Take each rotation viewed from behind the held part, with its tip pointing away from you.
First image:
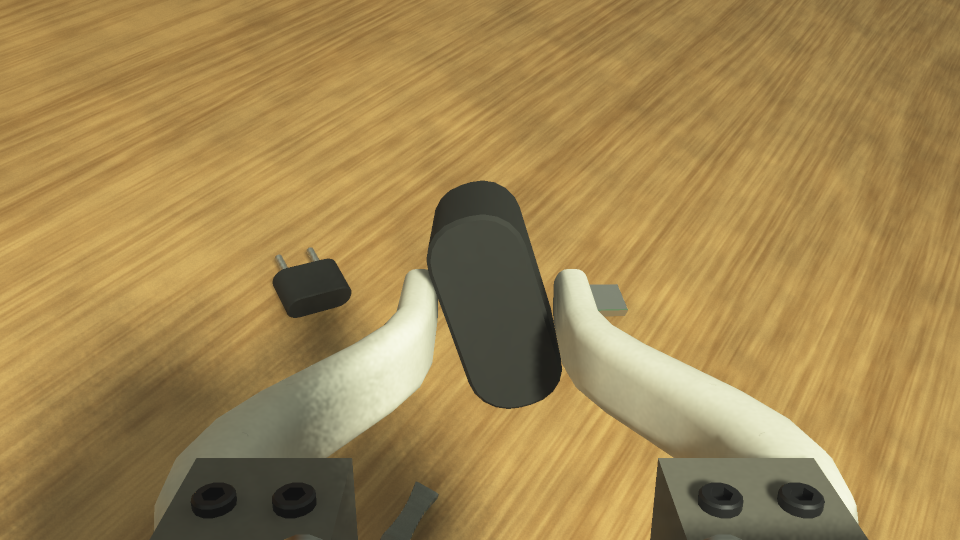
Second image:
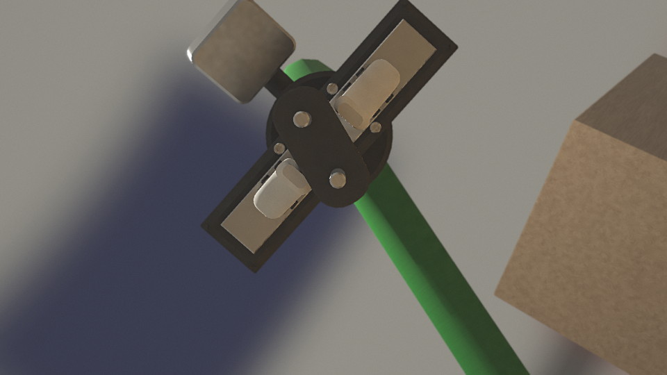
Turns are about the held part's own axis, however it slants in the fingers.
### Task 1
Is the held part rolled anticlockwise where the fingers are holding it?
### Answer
Yes
